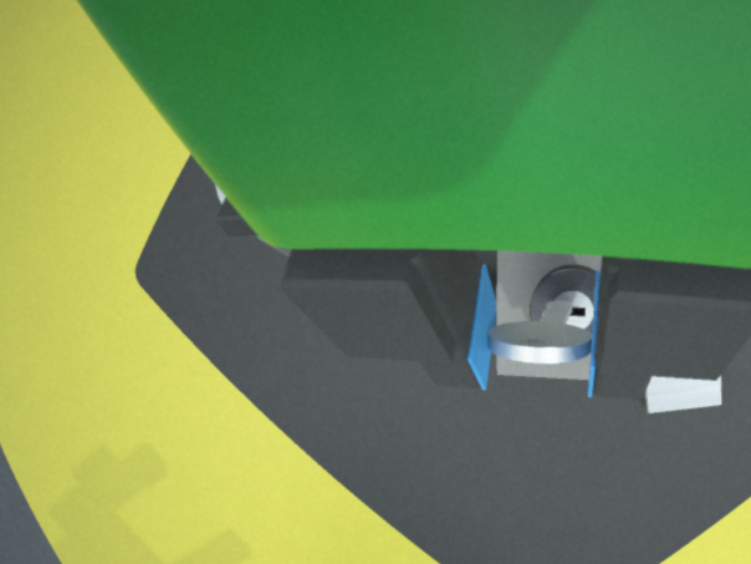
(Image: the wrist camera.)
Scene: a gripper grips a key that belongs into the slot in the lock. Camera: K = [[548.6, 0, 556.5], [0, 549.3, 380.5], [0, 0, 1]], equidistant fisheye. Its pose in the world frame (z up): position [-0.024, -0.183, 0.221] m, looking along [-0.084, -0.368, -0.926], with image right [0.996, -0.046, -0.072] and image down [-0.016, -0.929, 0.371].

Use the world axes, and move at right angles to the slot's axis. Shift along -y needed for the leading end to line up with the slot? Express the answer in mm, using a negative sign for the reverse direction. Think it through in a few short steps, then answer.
Move right ≈ 3.8 mm, along [1.00, -0.05, 0.00]
Move toward the bottom of the picture ≈ 2.7 mm, along [-0.05, -1.00, 0.00]
y: 3.8 × -0.05 + 2.7 × -1.0 = -2.9 mm
Final answer: 2.9
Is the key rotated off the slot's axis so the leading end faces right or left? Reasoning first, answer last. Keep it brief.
Leading end at (560, 304)
50 mm back along its center line: (537, 345)
If it were straight, that would be at (547, 353)
The difference has a component of 10.1 px left
At about 4.1 px/mm, that's 10.1 / 4.1 = 2.5 mm
Its tail end leans asin(2.5 / 50) = 3° that way, so its leading end points right
Final answer: right
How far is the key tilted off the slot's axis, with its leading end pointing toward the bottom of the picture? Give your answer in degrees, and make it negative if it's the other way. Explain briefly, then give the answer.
Leading end at (560, 304)
50 mm back along its center line: (537, 345)
If it were straight, that would be at (547, 353)
The difference has a component of 8.2 px toward the top of the picture
At about 3.91 px/mm, that's 8.2 / 3.91 = 2.1 mm
Its tail end leans asin(2.1 / 50) = 2° that way, so its leading end points toward the bottom of the picture
Final answer: 2
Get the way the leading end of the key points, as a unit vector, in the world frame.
[0.05, -0.04, -1.00]
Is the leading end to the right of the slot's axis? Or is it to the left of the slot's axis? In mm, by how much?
left, 3.8 mm
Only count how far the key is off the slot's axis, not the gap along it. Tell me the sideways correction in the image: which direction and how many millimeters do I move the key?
Right, 3.8 mm
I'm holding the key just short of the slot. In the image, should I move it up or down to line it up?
down
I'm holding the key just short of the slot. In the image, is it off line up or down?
up
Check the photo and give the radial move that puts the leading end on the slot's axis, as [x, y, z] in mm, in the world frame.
[3.6, -2.9, 0.0]
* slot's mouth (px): (572, 311)
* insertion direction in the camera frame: [0.07, -0.37, 0.93]
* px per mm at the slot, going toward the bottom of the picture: 2.9
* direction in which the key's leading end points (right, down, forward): [0.12, -0.33, 0.94]
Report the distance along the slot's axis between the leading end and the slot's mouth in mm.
Hard to tell from nearly end-on: about 0 to 5 mm. A side view would help.
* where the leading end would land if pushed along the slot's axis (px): (561, 303)
